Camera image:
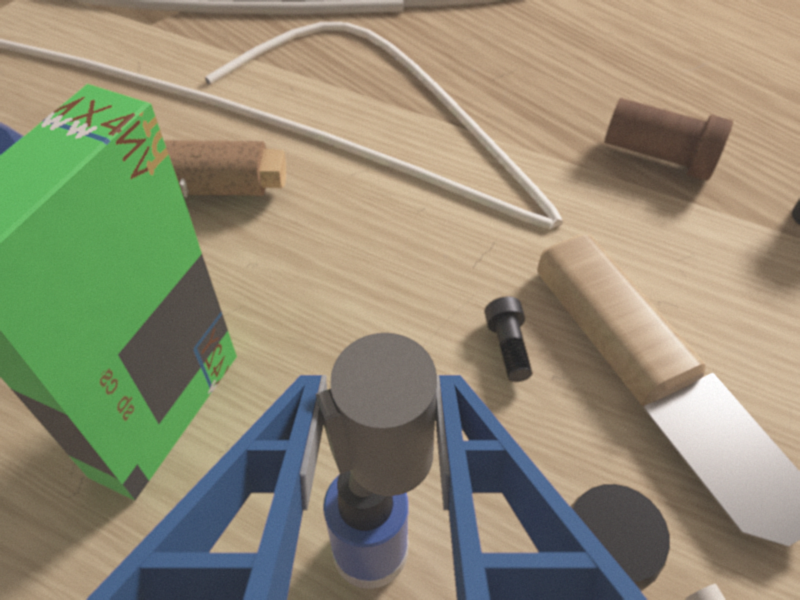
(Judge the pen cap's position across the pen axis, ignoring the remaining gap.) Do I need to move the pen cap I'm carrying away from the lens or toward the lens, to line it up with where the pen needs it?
I need to move it away from the lens.
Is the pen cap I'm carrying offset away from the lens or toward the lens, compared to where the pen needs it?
It's offset toward the lens.
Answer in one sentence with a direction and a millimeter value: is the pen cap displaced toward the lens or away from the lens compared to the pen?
It is displaced 3.9 mm toward the lens.
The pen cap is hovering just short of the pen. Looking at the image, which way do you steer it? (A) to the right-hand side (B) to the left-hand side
B
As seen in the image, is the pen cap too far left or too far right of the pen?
Too far right
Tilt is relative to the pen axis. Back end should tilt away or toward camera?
away
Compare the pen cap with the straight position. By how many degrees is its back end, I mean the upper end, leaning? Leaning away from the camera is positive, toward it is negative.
-3°
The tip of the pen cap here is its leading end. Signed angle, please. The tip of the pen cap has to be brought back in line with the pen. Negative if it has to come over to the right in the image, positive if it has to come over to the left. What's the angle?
2°
